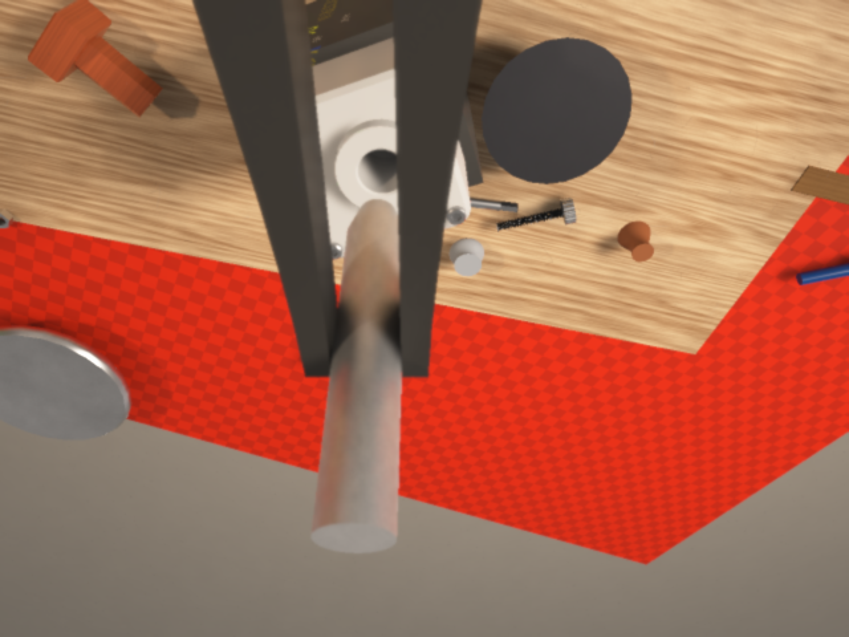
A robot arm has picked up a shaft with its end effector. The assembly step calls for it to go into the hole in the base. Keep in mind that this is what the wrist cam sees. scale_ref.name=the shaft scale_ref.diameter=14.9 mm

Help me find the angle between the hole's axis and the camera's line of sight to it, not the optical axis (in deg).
27
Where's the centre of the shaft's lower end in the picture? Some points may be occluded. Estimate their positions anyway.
[377, 213]
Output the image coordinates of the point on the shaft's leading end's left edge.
[359, 211]
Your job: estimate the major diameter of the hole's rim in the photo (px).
48
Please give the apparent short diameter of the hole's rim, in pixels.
44
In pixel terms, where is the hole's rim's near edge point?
[383, 150]
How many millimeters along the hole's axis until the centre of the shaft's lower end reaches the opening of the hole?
36.4 mm
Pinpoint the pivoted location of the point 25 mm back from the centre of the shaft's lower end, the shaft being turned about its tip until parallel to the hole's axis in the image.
[372, 268]
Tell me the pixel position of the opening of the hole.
[381, 172]
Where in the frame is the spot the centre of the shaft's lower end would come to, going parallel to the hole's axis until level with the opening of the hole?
[383, 152]
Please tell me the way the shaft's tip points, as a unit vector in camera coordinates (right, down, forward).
[0.01, -0.78, 0.63]
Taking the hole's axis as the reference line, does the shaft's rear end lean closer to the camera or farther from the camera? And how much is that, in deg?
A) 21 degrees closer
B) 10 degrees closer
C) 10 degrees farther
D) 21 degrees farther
C
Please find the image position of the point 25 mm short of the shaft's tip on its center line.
[372, 282]
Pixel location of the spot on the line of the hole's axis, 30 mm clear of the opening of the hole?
[376, 222]
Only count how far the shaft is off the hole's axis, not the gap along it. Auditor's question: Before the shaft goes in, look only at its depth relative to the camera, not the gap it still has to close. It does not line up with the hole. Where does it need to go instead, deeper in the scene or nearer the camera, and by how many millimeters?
Deeper in the scene, 6.8 mm
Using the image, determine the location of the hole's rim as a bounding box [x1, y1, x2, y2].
[357, 150, 405, 194]
